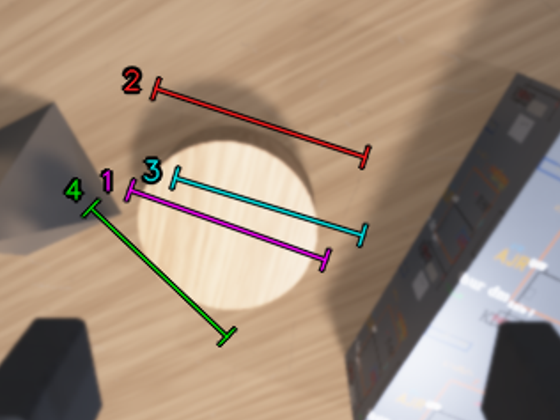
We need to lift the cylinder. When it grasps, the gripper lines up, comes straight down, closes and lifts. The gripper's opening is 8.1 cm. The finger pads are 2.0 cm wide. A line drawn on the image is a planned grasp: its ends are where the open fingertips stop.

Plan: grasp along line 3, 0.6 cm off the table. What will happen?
A finger hits the cylinder on the way in.
